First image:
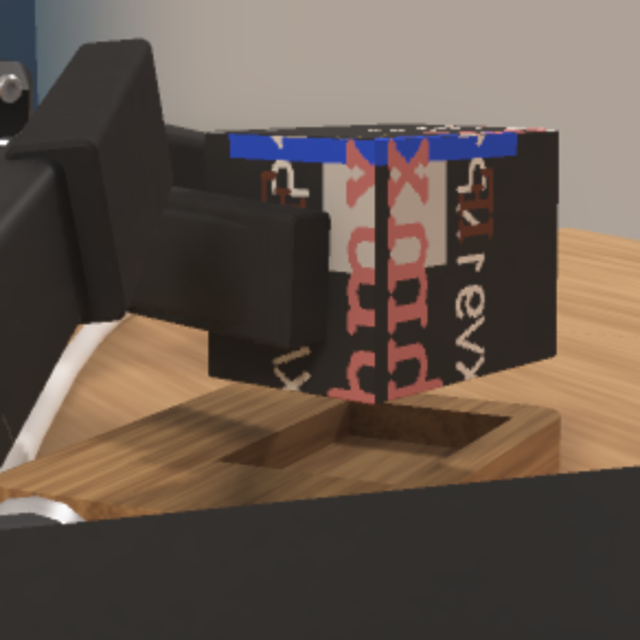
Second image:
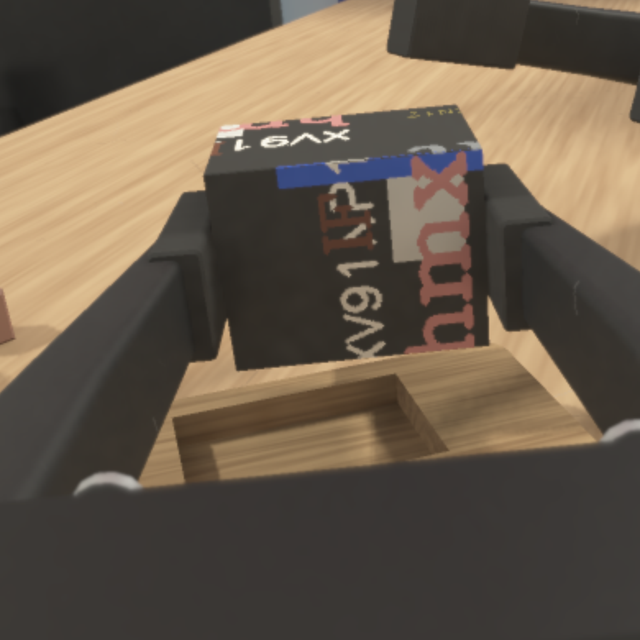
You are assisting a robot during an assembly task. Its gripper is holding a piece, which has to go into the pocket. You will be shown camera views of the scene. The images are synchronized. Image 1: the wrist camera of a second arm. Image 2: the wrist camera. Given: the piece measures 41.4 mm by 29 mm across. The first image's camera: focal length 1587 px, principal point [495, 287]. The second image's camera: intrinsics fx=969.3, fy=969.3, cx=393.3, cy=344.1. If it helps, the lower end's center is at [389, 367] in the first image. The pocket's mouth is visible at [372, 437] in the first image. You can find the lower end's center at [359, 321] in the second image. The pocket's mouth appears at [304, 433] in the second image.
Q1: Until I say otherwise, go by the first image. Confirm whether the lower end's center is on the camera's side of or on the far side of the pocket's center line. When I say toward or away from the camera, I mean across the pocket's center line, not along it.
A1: Camera's side

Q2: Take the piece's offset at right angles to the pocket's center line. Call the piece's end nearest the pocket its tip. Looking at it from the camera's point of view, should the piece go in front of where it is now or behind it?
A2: behind

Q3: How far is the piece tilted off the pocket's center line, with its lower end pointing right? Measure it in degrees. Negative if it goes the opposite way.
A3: +0.2

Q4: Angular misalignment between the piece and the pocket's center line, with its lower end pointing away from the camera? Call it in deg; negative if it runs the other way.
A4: -1.4

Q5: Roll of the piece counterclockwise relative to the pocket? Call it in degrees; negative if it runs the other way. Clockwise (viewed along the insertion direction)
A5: -13.0
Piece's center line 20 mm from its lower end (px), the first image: [389, 225]
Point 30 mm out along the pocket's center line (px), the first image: [372, 242]
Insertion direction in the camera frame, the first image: [-0.01, 0.99, 0.16]
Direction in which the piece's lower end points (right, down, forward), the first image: [-0.01, 0.99, 0.14]
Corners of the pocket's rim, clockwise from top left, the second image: [171, 417], [395, 373], [449, 450], [190, 508]
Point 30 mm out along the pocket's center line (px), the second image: [284, 269]
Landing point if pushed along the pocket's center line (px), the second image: [365, 393]
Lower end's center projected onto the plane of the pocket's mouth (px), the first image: [388, 467]

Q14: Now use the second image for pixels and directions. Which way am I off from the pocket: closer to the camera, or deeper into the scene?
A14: Deeper into the scene.
